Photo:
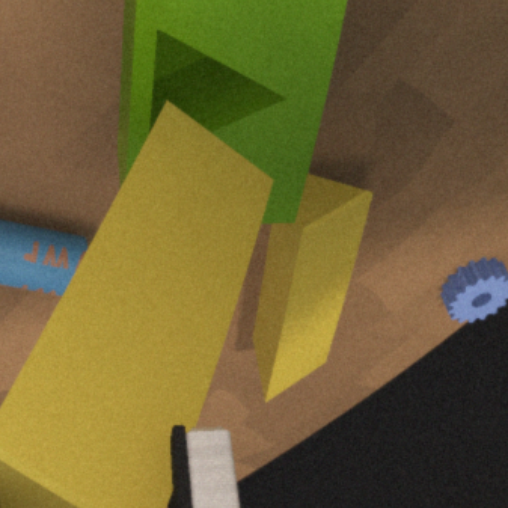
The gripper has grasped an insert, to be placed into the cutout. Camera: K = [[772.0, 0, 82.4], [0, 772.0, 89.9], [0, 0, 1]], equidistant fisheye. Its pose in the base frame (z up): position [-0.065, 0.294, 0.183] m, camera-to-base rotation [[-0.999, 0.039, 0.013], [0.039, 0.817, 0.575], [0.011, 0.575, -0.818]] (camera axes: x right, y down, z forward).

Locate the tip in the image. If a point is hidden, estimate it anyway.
[200, 159]

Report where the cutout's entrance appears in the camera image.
[197, 98]

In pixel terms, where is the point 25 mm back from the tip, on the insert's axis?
[171, 228]

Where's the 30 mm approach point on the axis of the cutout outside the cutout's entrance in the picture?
[216, 182]

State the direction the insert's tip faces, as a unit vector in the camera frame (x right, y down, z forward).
[0.36, -0.52, 0.77]

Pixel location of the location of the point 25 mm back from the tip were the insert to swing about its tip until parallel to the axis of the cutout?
[215, 235]

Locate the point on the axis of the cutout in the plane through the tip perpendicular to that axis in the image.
[203, 125]

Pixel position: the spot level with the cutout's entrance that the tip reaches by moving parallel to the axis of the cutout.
[194, 131]

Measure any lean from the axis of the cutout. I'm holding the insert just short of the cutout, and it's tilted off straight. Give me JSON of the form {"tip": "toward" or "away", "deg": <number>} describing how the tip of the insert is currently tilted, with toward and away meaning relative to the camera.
{"tip": "away", "deg": 7}

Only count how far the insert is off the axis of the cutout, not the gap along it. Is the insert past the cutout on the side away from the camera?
Yes

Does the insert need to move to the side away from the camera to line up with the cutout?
No

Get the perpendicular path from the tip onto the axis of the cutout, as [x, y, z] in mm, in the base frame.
[-0.3, -10.2, 0.0]

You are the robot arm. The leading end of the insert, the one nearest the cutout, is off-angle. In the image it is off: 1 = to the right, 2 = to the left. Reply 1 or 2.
1

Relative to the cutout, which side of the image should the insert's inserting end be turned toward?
Left

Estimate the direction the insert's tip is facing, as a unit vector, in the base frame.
[-0.37, 0.03, -0.93]

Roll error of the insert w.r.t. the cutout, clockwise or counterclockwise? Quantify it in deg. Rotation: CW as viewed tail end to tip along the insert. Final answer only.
1° counterclockwise
